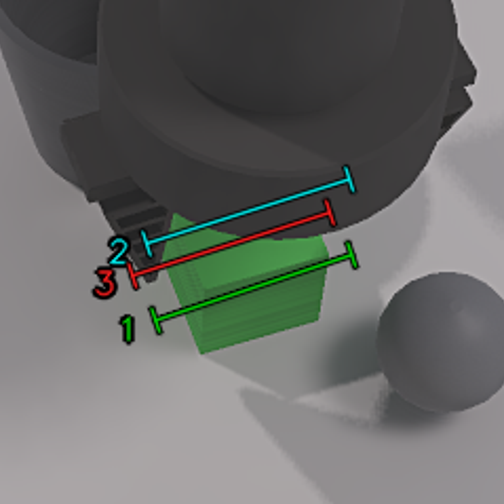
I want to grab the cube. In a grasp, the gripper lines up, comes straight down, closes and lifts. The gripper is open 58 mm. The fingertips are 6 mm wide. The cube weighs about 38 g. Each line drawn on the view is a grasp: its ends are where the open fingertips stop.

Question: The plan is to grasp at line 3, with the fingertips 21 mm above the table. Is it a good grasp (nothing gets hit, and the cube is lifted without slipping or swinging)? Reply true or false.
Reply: true
